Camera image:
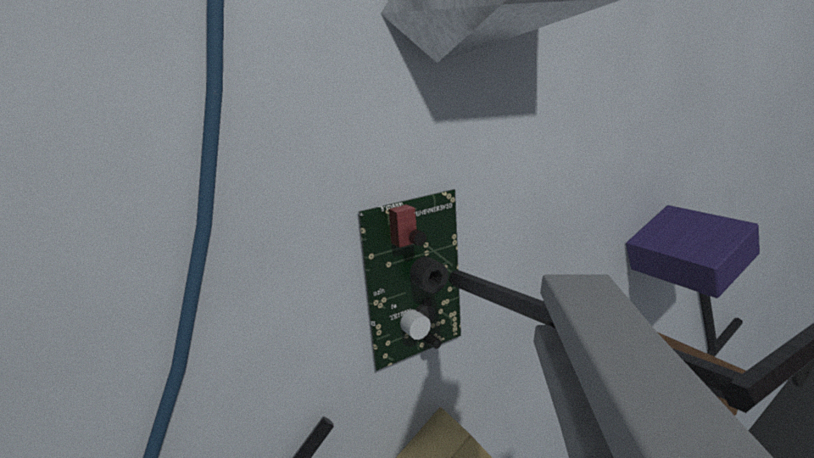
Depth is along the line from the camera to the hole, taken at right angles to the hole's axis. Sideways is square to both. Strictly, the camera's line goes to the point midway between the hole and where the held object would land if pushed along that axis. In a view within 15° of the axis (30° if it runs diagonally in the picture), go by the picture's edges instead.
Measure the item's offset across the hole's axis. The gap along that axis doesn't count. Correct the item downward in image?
Yes

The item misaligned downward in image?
No

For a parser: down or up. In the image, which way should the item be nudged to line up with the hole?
down

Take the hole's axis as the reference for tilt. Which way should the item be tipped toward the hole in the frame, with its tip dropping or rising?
rising

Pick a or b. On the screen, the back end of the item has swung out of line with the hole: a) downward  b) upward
b

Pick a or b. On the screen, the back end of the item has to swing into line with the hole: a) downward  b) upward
a

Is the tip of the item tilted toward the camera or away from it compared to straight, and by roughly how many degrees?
Away from the camera, 3°

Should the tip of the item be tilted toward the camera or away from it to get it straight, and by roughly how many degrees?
Toward the camera, 3°
